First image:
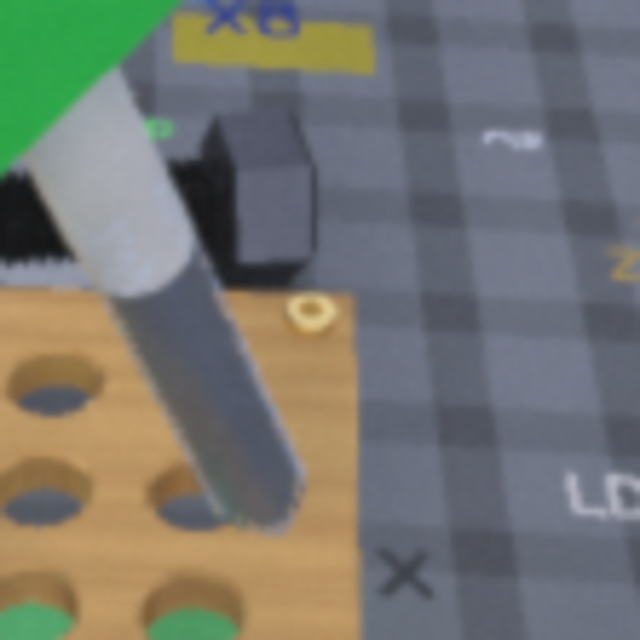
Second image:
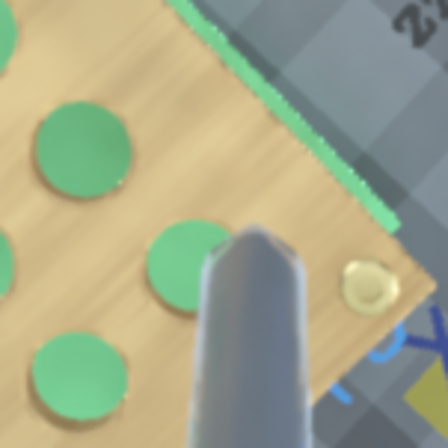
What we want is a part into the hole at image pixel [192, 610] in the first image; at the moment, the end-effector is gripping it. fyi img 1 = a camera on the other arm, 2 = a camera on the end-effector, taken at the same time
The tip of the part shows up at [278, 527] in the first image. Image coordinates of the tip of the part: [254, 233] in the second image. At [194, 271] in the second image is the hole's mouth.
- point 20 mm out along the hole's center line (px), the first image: [190, 485]
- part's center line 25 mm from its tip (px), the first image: [217, 406]
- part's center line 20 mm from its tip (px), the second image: [251, 341]
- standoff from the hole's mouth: 13.9 mm
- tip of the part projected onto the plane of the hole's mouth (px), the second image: [254, 214]
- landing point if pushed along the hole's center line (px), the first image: [275, 613]

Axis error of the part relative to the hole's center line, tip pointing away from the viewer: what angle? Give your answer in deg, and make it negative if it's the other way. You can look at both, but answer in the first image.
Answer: 14

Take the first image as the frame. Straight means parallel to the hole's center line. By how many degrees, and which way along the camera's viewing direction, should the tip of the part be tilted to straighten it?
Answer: 14° toward the camera

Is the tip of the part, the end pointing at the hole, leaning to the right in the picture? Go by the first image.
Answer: Yes

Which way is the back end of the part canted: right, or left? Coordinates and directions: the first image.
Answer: It's canted left.

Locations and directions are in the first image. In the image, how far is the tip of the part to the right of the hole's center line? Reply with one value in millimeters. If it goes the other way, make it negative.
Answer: 9.1

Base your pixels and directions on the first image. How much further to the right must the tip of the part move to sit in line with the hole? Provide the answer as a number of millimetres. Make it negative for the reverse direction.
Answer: -9.1
